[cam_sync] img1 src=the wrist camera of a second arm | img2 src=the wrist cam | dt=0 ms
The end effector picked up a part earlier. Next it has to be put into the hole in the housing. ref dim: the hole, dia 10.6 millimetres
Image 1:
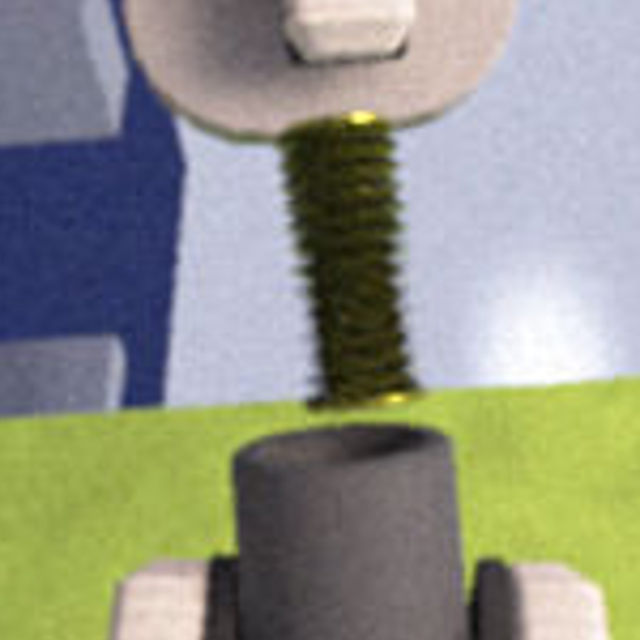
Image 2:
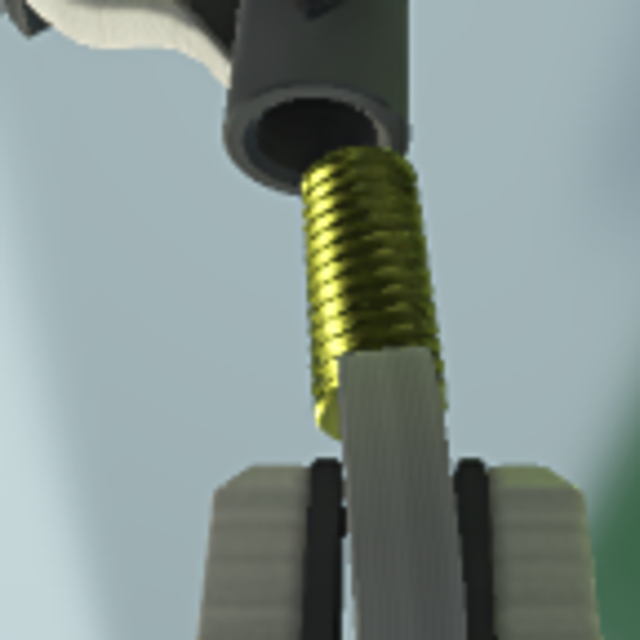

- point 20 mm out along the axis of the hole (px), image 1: (319, 163)
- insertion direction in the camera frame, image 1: [0.08, 0.99, -0.09]
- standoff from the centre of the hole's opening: 1.9 mm
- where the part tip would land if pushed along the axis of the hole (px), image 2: (359, 162)
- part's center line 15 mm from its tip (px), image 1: (343, 205)
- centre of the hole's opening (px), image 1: (341, 443)
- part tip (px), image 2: (359, 180)
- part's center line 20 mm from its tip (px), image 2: (380, 399)
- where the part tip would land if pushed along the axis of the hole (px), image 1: (369, 430)
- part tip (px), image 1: (367, 404)
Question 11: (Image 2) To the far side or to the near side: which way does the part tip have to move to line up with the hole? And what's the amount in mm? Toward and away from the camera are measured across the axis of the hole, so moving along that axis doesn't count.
2.1 mm to the near side
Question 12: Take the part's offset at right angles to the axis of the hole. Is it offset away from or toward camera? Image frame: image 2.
Away
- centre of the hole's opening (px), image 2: (315, 145)
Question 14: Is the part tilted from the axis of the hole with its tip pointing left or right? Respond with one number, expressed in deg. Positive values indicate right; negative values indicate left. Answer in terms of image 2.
-6
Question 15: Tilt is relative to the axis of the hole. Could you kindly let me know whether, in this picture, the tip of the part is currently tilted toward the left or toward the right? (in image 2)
The tip is tilted toward the left.
